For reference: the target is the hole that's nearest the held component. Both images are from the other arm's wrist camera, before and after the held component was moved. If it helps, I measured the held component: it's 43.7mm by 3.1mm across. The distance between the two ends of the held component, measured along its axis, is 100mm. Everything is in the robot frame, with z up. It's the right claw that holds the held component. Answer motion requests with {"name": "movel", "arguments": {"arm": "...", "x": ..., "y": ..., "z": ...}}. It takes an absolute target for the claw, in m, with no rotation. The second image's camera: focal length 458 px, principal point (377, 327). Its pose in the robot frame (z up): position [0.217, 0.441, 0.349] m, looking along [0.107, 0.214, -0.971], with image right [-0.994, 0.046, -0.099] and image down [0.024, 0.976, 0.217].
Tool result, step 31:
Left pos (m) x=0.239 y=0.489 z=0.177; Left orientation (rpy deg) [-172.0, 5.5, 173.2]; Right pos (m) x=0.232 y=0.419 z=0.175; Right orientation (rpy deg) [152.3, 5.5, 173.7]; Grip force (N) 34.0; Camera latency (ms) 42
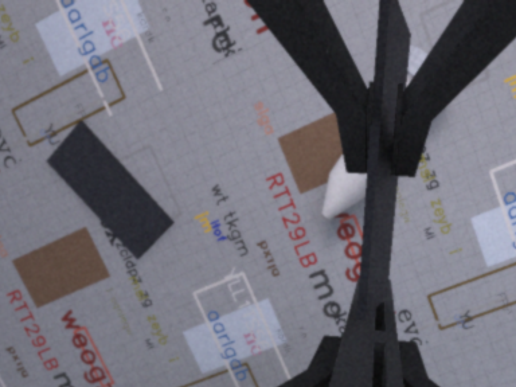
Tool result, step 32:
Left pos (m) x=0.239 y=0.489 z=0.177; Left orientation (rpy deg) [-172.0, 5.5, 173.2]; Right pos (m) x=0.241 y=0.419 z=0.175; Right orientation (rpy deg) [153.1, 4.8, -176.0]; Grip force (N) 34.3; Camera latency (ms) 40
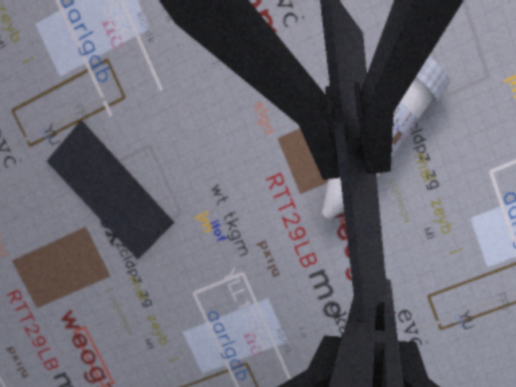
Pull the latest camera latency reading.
40 ms
